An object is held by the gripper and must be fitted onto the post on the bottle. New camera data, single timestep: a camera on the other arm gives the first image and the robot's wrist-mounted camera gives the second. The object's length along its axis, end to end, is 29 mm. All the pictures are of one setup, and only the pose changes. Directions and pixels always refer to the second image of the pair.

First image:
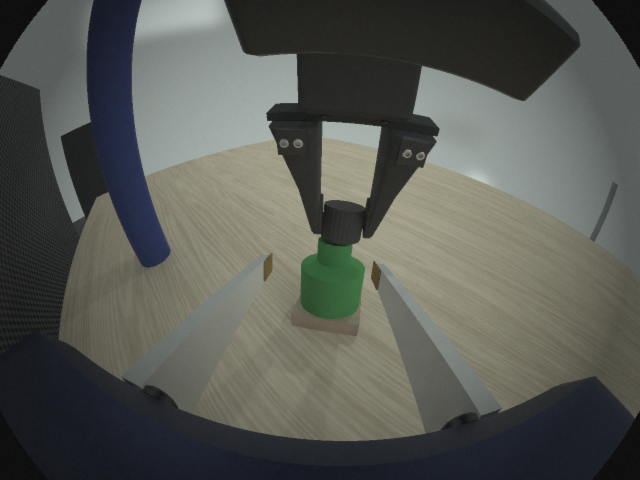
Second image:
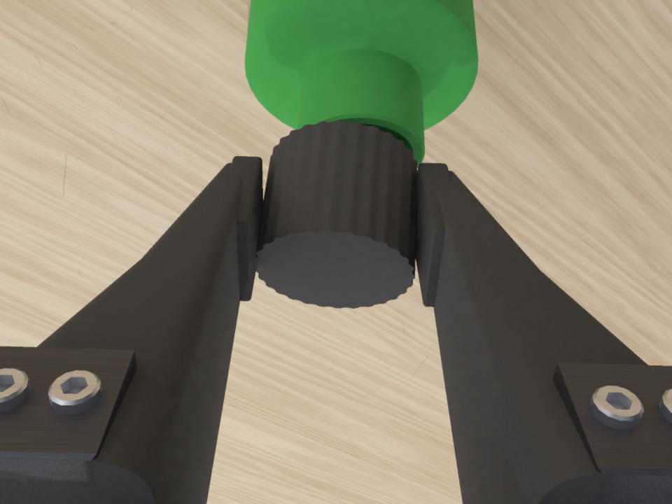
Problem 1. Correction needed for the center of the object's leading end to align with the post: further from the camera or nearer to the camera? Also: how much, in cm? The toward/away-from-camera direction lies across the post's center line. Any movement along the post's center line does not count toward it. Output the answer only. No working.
0.06 cm nearer
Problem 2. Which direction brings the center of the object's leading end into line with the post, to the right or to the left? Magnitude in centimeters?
0.40 cm right
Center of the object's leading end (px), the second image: [343, 169]
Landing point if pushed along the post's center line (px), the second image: [344, 157]
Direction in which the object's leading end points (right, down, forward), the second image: [0.08, -0.86, 0.50]

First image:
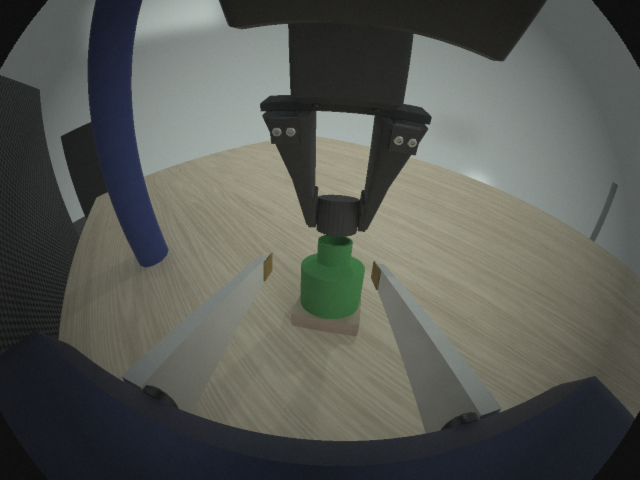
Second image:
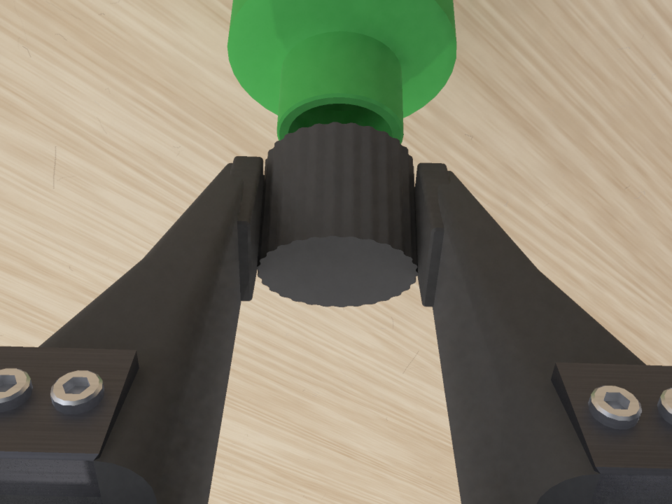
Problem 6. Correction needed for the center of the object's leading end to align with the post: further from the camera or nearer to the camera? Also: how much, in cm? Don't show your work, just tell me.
0.03 cm nearer
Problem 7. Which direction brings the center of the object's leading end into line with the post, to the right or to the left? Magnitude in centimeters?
0.00 cm
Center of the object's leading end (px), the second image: [339, 168]
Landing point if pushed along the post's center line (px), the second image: [340, 138]
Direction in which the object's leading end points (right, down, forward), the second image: [0.01, -0.88, 0.47]

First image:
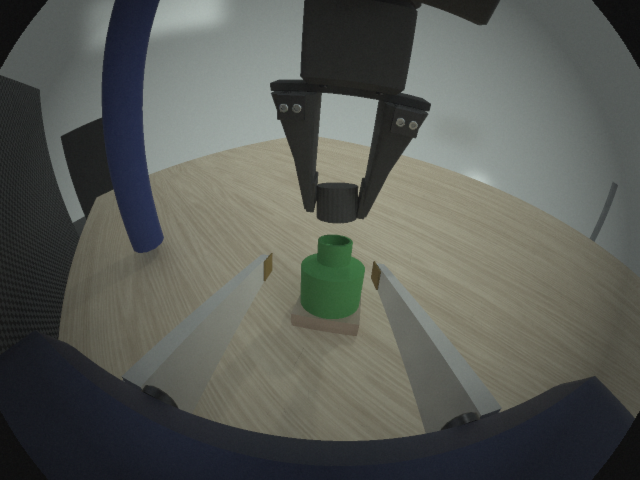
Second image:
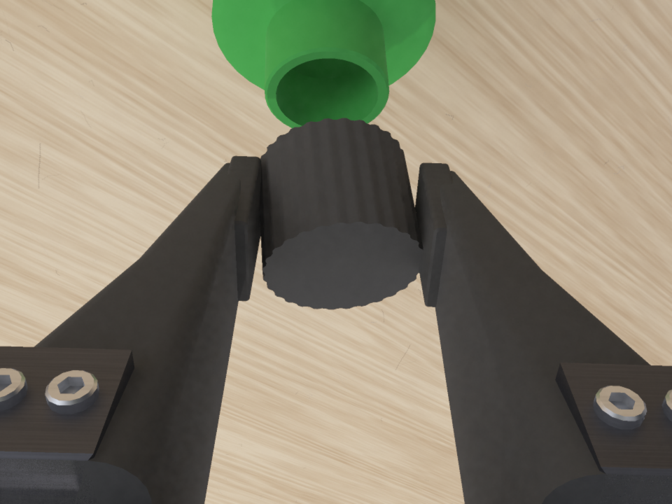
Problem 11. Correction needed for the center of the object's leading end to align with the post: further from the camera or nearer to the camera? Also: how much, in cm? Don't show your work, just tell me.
0.45 cm nearer
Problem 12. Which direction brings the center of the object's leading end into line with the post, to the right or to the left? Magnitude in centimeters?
0.04 cm left
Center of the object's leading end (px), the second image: [331, 170]
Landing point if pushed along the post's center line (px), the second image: [329, 108]
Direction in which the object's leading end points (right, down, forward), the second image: [-0.10, -0.83, 0.55]

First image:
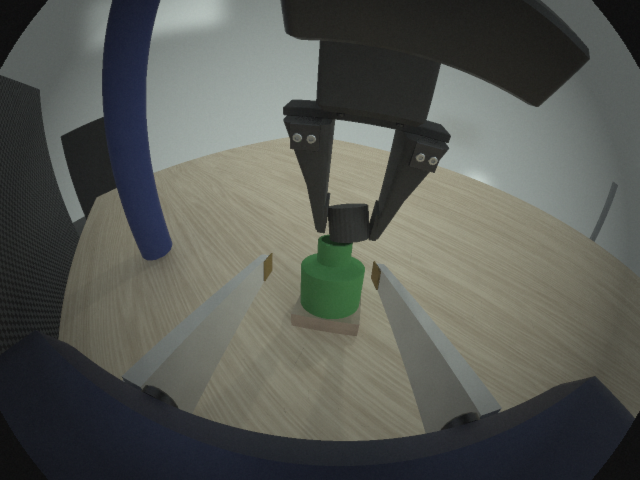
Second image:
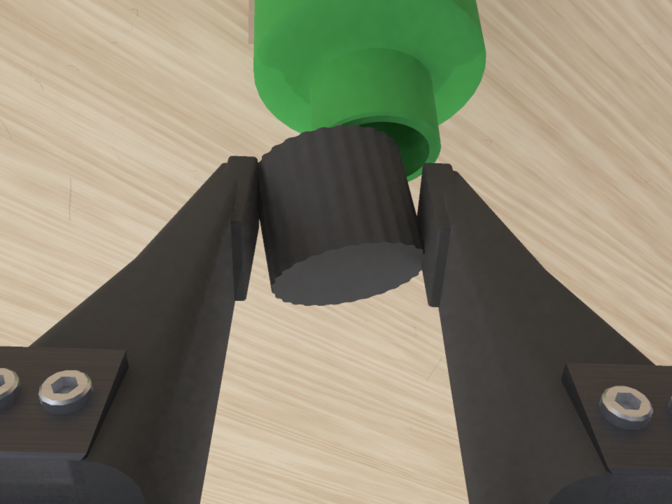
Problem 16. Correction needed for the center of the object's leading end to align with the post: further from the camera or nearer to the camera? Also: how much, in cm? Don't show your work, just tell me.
0.08 cm further
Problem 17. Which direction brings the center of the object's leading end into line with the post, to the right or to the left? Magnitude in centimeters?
1.23 cm right
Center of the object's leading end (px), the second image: [326, 167]
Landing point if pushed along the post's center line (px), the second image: [326, 156]
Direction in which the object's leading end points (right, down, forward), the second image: [-0.19, -0.90, 0.39]

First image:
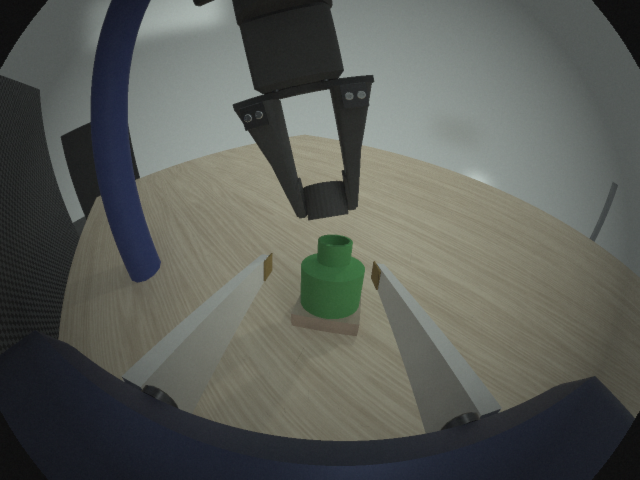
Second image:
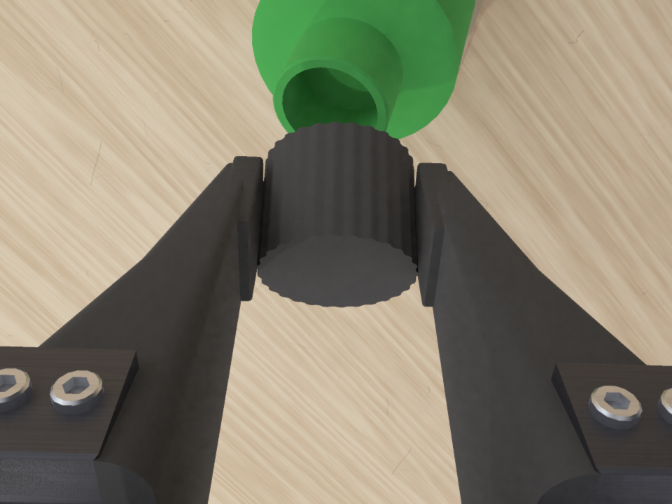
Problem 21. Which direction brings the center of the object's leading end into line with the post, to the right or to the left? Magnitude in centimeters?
0.80 cm left
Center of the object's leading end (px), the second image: [339, 169]
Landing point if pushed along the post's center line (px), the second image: [358, 120]
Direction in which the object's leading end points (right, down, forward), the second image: [0.02, -0.88, 0.48]
